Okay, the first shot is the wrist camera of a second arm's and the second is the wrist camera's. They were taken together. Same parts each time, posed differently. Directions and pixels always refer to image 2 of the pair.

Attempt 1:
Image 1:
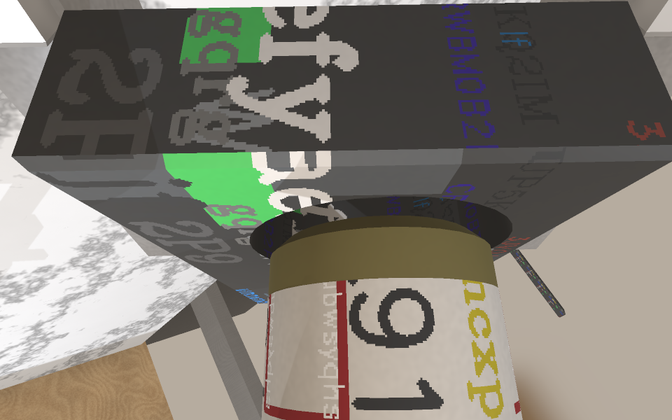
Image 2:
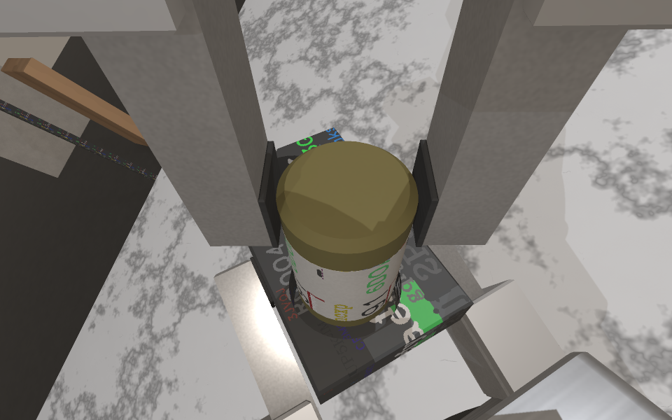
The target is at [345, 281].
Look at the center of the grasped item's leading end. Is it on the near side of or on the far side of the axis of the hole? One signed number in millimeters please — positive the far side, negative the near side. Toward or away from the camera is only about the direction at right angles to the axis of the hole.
0.0

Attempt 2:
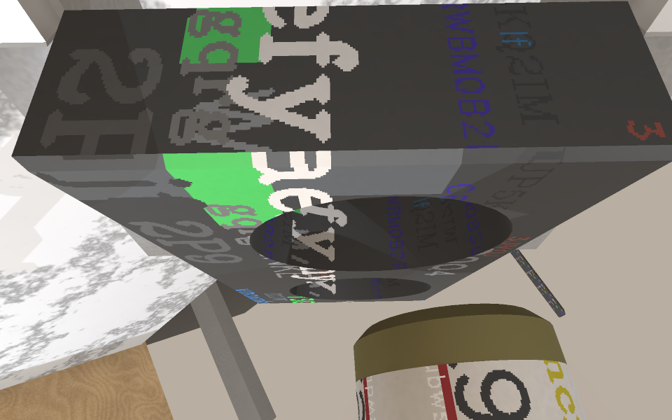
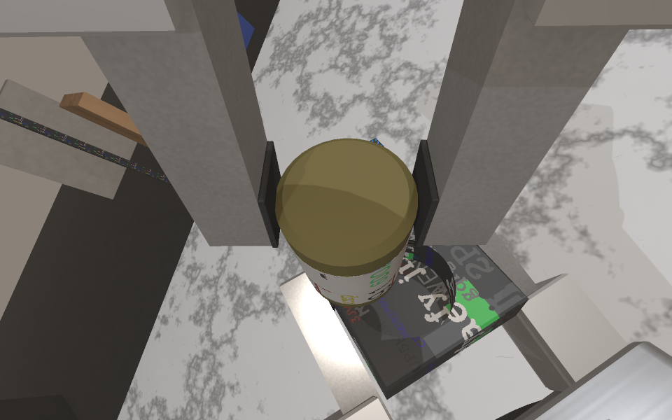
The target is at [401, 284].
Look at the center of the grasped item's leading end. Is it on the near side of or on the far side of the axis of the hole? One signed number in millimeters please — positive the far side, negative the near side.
4.5

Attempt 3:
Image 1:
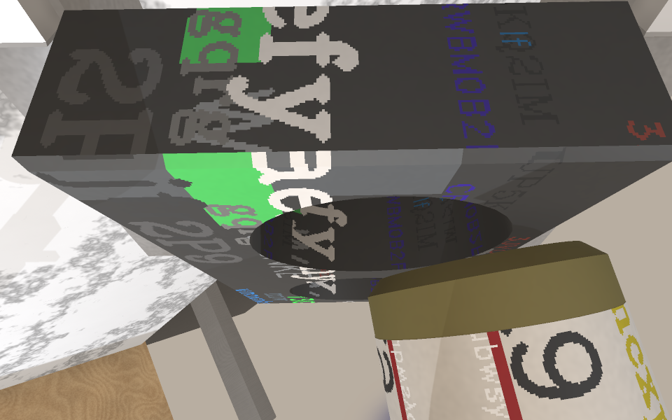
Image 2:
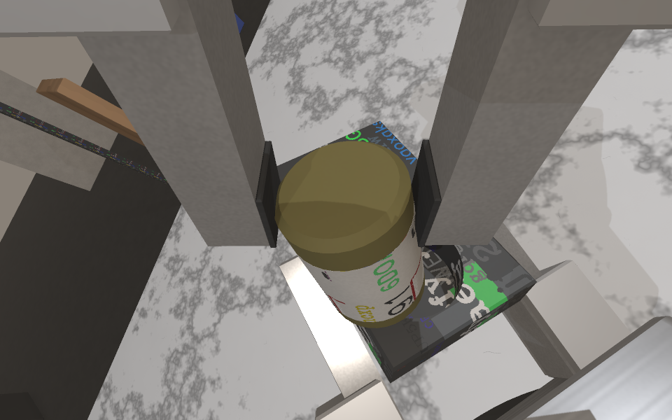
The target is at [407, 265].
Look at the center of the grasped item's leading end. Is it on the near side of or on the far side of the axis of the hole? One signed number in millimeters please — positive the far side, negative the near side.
-8.9

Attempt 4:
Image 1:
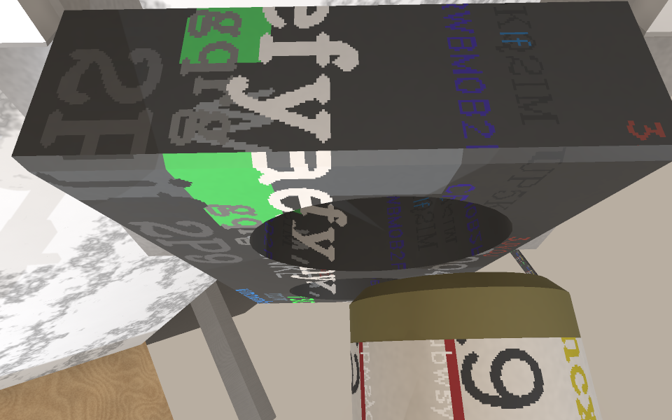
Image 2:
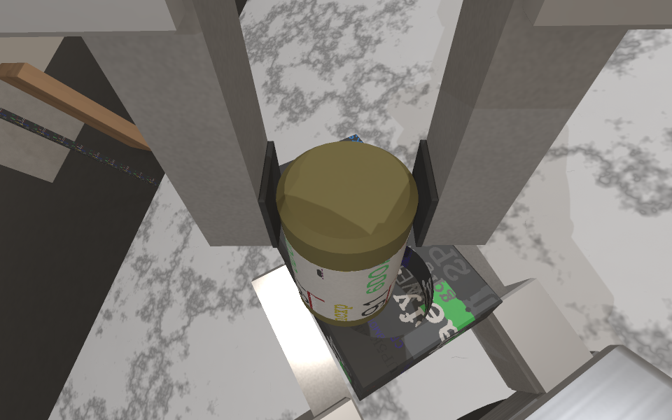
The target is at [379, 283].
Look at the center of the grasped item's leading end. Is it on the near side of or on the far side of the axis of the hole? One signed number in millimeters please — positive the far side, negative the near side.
-3.5

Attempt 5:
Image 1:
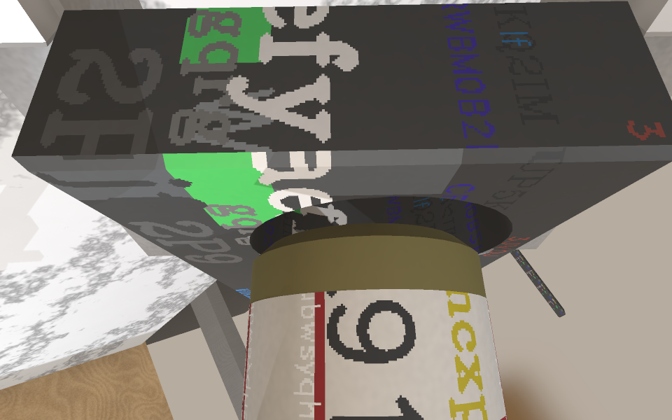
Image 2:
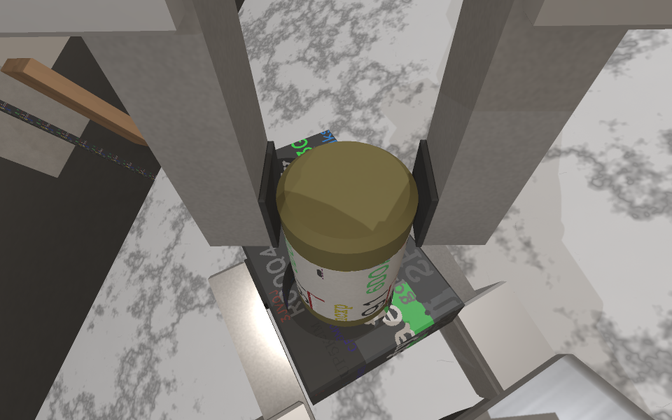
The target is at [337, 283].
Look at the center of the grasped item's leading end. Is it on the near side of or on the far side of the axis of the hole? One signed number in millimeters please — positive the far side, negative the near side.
0.1
